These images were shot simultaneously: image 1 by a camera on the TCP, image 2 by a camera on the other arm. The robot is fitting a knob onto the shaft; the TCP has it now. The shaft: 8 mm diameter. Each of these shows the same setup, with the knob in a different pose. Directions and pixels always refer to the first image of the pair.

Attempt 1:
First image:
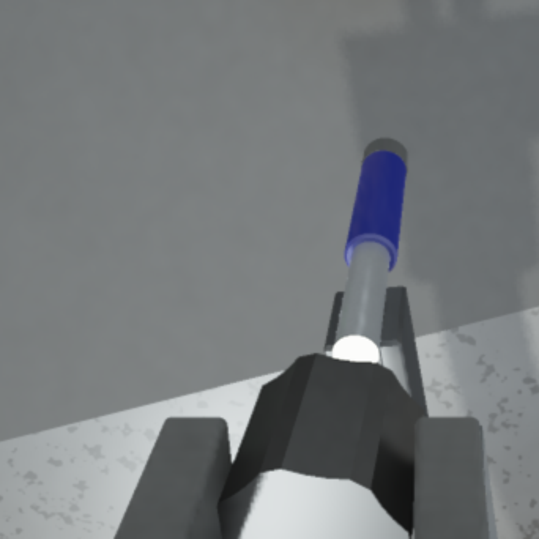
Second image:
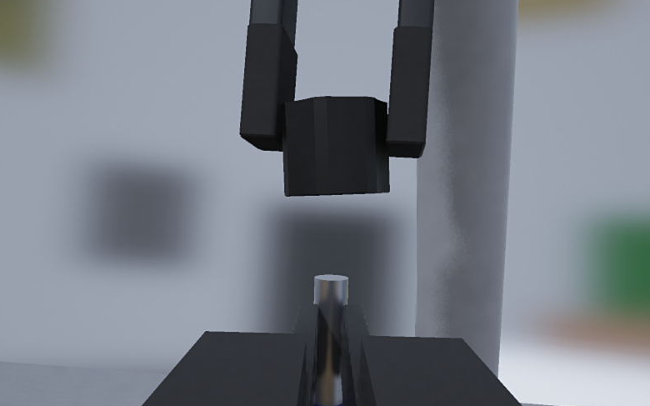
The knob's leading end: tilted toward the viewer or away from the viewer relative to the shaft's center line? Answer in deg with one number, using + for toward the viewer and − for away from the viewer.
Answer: 1

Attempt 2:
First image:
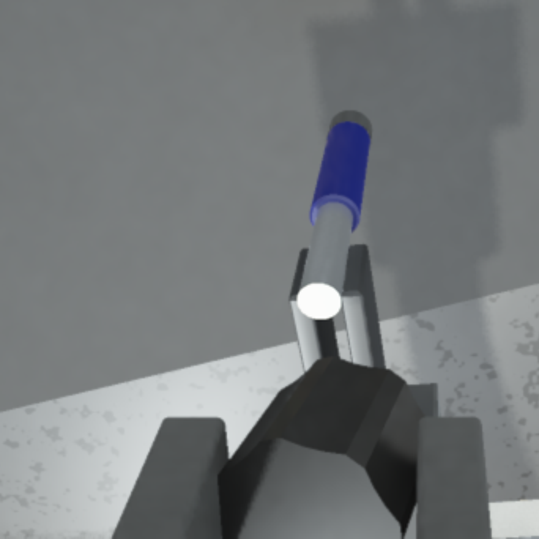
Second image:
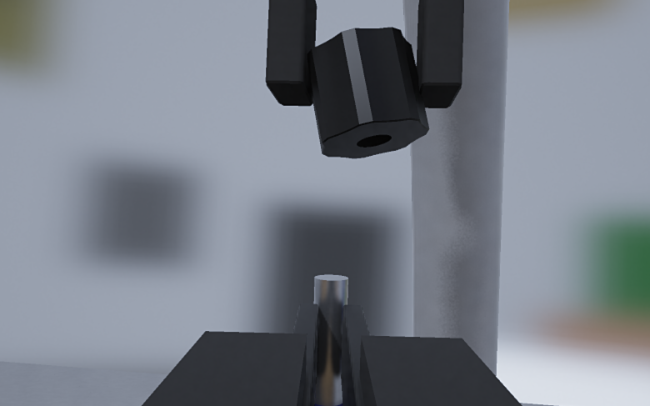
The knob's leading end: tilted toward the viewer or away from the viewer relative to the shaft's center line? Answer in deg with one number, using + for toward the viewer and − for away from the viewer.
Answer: -10
